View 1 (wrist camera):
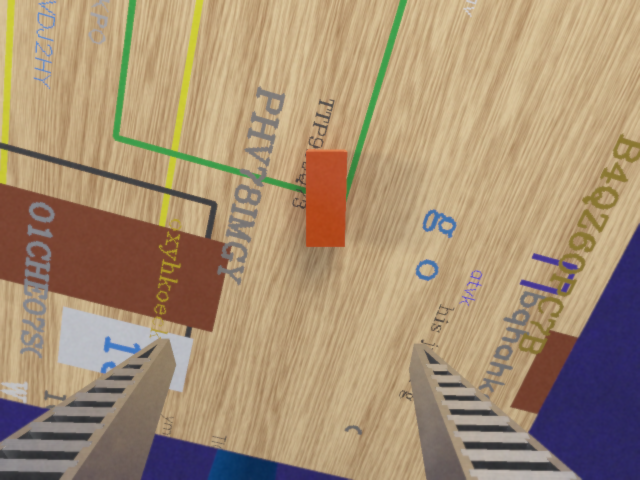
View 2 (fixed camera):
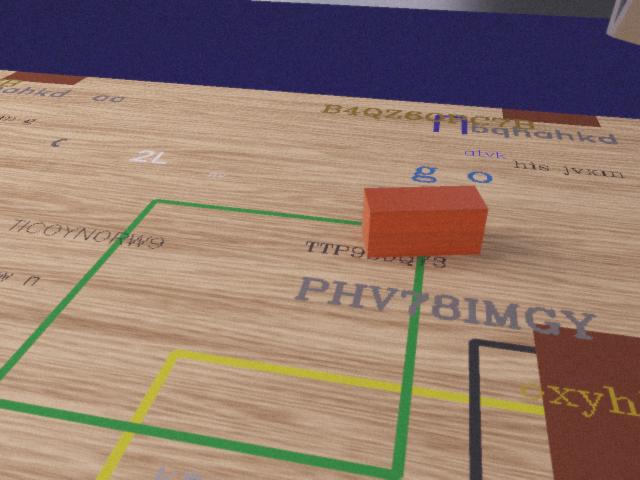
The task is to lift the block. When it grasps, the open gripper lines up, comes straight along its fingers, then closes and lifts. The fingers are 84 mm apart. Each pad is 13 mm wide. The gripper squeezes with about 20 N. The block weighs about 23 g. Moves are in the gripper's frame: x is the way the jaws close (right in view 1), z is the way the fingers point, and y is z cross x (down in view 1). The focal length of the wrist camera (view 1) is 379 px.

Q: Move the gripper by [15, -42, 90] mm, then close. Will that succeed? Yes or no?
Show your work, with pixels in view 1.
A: Open fingertips: [249, 154] and [418, 157]
Their height above the table: 30 mm
Way in: clear.
Between the pads: nothing. They close 4 mm short of it.
Answer: No

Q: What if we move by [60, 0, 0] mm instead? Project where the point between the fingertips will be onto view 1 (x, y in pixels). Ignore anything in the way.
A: [461, 358]

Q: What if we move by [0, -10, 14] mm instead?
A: [294, 304]

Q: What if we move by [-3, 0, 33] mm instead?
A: [290, 294]

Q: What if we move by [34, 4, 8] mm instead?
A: [383, 347]

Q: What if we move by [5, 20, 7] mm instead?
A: [306, 375]

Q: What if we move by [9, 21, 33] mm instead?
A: [317, 330]

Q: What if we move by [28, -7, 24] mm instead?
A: [367, 297]
